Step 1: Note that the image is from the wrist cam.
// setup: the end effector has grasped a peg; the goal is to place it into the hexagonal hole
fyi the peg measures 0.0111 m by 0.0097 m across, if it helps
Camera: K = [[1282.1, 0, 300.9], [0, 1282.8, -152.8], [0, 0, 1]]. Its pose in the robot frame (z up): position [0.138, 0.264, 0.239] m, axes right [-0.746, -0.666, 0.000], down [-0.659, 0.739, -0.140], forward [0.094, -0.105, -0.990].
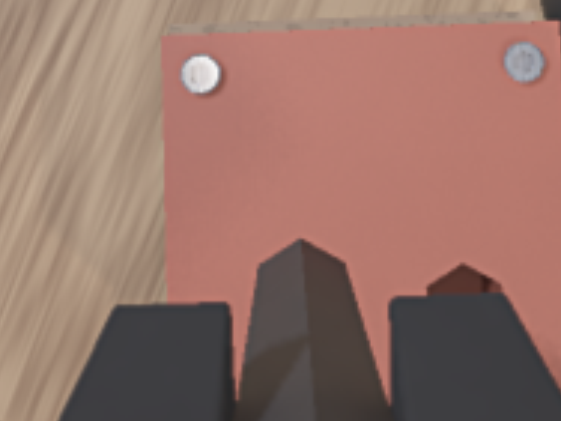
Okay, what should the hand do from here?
Tilt the peg's rear end 2° down in the image, pivoting on its tip. Move the peg 22 mm right and 9 mm down in the image. Then push it straight in.

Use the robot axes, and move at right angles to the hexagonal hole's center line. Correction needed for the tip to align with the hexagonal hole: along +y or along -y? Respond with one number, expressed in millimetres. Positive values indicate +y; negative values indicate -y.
-8

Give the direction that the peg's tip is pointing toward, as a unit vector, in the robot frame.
[-0.02, 0.03, -1.00]

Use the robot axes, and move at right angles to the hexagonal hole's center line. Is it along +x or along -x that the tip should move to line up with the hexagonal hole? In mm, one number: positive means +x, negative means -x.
-23

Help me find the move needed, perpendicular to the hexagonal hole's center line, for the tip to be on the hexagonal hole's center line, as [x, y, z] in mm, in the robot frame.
[-22.8, -7.9, 0.0]

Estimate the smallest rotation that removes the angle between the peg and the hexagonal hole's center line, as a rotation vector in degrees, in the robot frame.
[-2, -1, 0]

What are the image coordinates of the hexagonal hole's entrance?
[465, 308]

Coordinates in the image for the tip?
[302, 289]

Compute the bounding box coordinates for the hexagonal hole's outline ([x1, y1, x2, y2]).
[426, 265, 504, 351]

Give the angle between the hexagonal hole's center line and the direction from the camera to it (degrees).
14

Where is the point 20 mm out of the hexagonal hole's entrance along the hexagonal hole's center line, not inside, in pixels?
[485, 343]

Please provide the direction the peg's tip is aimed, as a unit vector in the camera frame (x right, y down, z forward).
[-0.01, 0.18, 0.98]

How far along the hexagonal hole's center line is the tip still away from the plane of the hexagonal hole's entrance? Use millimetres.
Can't tell exactly when looking along the axis: probably 29 to 49 mm. A look from the side would help.

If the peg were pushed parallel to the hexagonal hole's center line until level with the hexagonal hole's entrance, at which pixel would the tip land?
[302, 238]

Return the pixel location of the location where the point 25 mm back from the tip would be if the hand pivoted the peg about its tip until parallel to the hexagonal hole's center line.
[302, 343]
